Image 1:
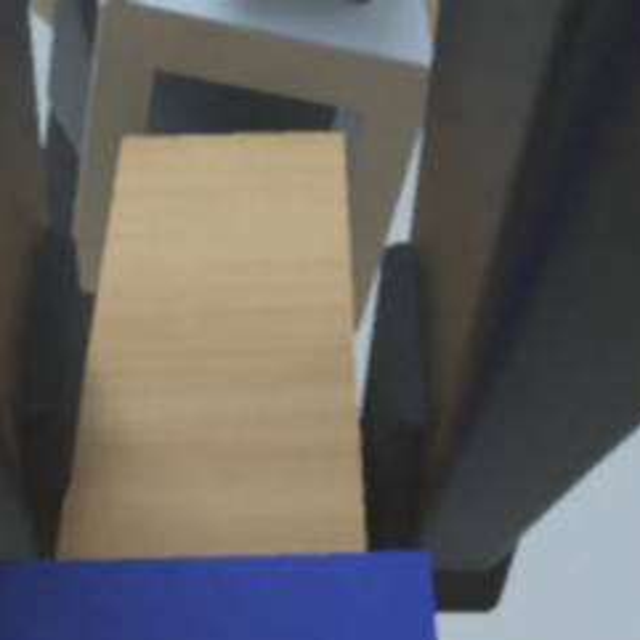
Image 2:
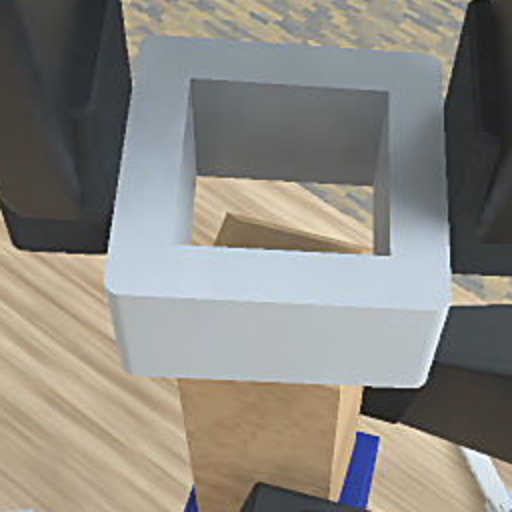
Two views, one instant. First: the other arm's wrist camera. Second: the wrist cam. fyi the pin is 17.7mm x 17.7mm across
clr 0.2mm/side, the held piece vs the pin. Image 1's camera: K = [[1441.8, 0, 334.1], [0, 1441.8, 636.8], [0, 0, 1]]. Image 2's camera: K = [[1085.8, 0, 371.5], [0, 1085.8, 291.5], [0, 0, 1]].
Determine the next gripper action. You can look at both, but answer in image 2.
Roll the held piece 14.3° clockwise, as seen from its rear end. Then slide it straight on.

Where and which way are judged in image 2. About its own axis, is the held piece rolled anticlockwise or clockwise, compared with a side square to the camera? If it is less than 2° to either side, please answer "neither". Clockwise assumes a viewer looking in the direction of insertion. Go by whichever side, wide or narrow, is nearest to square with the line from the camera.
neither
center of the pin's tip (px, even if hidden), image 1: [240, 220]
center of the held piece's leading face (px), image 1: [242, 185]
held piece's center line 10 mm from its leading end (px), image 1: [242, 127]
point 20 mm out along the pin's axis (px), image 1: [245, 108]
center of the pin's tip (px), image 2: [281, 286]
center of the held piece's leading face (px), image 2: [281, 255]
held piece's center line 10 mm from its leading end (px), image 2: [284, 195]
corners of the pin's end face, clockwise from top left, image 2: [238, 219], [362, 250], [327, 359], [195, 324]
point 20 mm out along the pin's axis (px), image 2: [282, 163]
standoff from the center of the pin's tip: 5.7 mm
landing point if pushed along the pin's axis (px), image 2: [281, 286]
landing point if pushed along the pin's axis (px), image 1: [240, 220]
